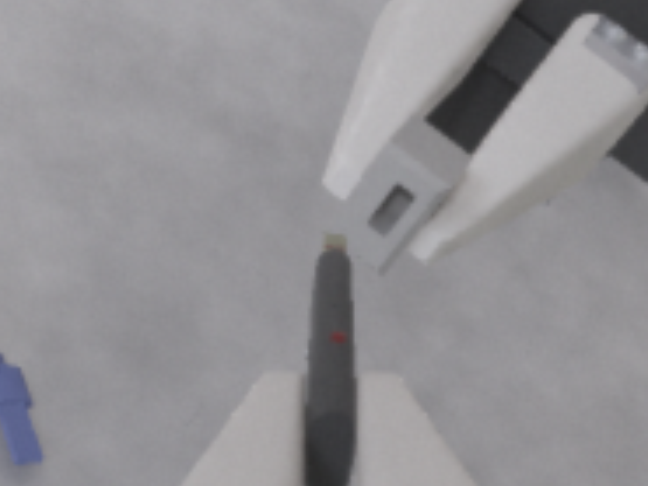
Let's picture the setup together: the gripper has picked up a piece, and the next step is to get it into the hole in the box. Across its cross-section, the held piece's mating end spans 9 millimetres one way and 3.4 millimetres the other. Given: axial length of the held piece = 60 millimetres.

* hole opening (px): (391, 210)
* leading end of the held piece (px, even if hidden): (331, 260)
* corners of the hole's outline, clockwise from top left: (397, 181), (416, 196), (385, 238), (365, 223)
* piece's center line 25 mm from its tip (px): (330, 327)
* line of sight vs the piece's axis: 21.3 degrees
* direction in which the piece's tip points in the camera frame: [0.01, -0.35, 0.94]
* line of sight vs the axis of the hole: 27.7 degrees
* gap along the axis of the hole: 0.0216 m
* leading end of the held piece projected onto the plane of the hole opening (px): (374, 209)
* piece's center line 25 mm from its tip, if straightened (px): (270, 332)
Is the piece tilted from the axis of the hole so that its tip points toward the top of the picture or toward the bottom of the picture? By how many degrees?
3.4 degrees down
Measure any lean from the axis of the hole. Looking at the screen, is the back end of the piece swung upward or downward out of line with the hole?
upward
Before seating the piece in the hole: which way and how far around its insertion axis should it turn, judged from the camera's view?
clockwise 24.9°
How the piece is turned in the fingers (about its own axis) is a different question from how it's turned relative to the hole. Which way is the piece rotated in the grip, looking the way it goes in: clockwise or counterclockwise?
clockwise
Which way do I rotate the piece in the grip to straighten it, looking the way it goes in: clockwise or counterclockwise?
counterclockwise
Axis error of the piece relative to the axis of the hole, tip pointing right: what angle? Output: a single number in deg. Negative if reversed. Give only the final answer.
-19.1
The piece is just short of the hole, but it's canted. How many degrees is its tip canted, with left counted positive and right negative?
+19.1°
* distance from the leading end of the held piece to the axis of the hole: 0.0029 m
